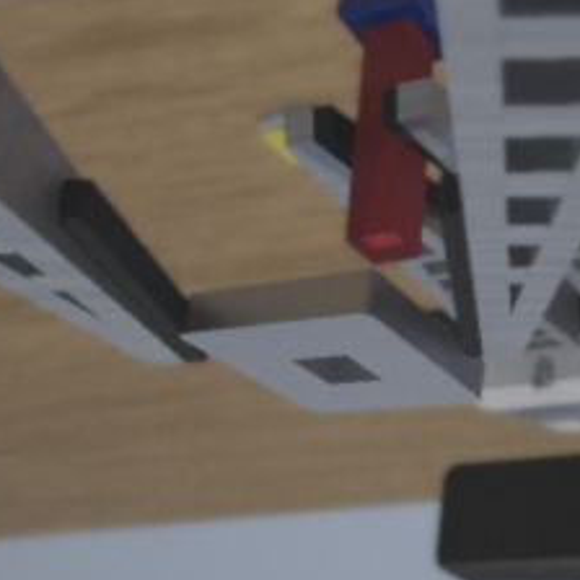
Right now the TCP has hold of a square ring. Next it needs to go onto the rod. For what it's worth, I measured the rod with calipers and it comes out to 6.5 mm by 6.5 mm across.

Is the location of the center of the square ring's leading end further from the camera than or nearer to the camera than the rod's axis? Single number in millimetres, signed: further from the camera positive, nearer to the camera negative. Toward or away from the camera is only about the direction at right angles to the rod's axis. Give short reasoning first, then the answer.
Leading end at (344, 329), rod at (383, 249)
Gap along the axis ≈ 12.8 mm
Pushed straight on, it lands at (354, 224)
Its miss has a component of 21.6 px nearer to the camera
Scale that way ≈ 4.21 px/mm
Offset = 21.6 / 4.21 = 5.1 mm
So: -5.1

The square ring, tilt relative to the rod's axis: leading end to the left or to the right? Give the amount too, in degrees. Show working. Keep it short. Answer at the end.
Leading end at (344, 329)
10 mm back along its center line: (330, 416)
If it were straight, that would be at (336, 416)
The difference has a component of 6.7 px to the left
At about 9.75 px/mm, that's 6.7 / 9.75 = 0.7 mm
Its back end leans asin(0.7 / 10) = 4° that way, so its leading end points to the right
So: Right, 4°

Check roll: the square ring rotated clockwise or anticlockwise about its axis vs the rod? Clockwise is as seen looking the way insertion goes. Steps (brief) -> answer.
Across its leading end, its midline runs from (259, 338) to (438, 319)
Matched to the rod, that would run from (256, 336) to (441, 321)
So it's rolled about 3° anticlockwise
So: Anticlockwise

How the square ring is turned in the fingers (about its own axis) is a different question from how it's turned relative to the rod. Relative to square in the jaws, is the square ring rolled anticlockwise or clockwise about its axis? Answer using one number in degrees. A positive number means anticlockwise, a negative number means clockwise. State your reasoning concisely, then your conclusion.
Across its leading end, its midline runs from (259, 338) to (438, 319)
Square in the fingers, that would run from (237, 319) to (452, 339)
So it's rolled about 25° anticlockwise
So: +25
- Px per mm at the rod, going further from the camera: 4.0
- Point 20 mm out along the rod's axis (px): (370, 410)
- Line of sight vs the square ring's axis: 67°
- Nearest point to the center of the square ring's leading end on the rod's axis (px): (375, 350)
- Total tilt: 4°
